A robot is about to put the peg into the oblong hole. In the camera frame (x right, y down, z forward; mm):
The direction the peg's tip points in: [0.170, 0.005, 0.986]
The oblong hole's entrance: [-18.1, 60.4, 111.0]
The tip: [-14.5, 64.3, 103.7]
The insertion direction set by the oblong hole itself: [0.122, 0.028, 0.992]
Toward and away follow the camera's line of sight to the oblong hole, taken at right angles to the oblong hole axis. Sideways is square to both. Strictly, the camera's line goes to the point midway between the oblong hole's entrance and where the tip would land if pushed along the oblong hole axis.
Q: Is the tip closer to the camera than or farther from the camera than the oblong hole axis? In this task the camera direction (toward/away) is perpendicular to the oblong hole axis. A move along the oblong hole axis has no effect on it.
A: Farther

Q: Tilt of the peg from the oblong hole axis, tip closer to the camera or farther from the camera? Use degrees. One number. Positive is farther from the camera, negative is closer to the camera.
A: -2

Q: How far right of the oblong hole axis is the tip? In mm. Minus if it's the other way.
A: 6

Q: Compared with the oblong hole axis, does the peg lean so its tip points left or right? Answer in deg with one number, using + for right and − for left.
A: 2
